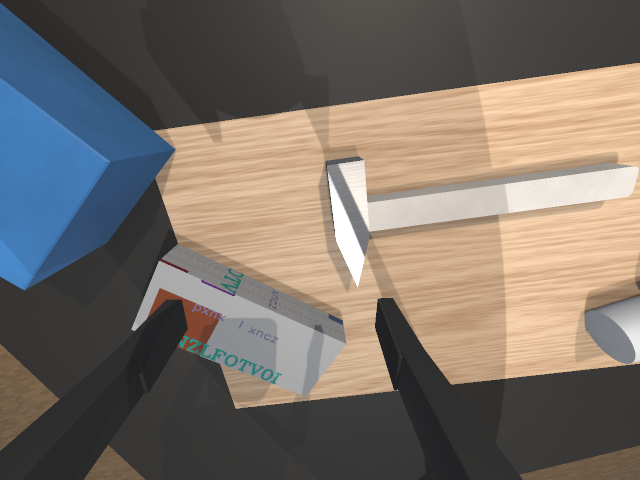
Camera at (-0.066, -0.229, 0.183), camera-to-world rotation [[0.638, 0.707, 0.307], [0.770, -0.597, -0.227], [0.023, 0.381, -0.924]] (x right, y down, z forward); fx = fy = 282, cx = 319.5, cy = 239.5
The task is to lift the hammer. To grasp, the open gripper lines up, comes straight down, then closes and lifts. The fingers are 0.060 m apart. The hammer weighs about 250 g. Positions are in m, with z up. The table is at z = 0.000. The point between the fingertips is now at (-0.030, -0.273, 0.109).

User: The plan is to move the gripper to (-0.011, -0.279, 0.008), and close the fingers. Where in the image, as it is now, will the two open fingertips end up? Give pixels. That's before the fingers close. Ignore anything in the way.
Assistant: (264, 243) and (354, 243)

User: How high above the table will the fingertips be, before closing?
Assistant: 0.008 m

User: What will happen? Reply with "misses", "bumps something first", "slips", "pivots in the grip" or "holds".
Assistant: bumps something first

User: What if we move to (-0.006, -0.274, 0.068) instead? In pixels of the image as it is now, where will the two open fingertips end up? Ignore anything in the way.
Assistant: (259, 295) and (385, 294)

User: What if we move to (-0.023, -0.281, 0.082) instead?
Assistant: (212, 296) and (356, 295)
